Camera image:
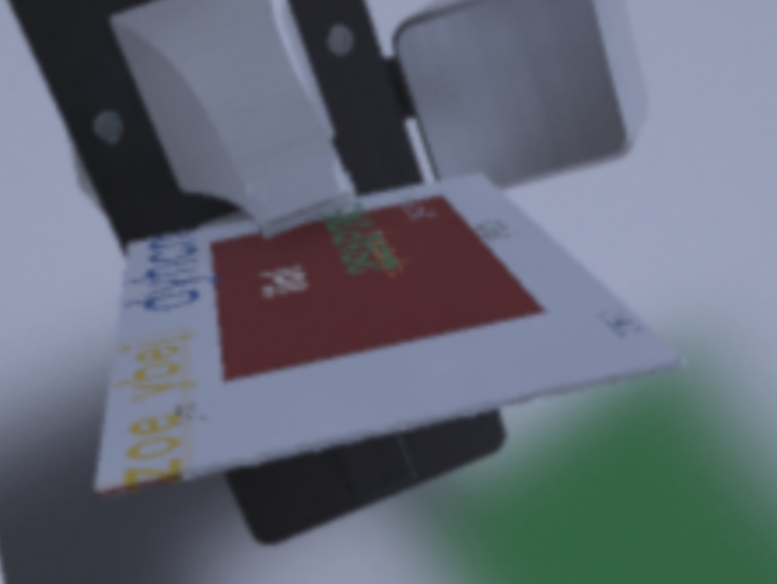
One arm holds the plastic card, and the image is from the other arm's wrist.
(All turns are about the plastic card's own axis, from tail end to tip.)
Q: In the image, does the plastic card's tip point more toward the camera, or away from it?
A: toward
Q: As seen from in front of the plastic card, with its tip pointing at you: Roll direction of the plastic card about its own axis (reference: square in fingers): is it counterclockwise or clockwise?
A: clockwise
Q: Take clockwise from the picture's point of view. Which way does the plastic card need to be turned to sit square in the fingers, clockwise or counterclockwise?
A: counterclockwise
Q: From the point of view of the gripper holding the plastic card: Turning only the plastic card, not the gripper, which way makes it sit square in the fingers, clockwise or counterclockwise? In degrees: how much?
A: 9° clockwise
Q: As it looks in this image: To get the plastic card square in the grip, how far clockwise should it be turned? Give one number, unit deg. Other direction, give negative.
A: -9
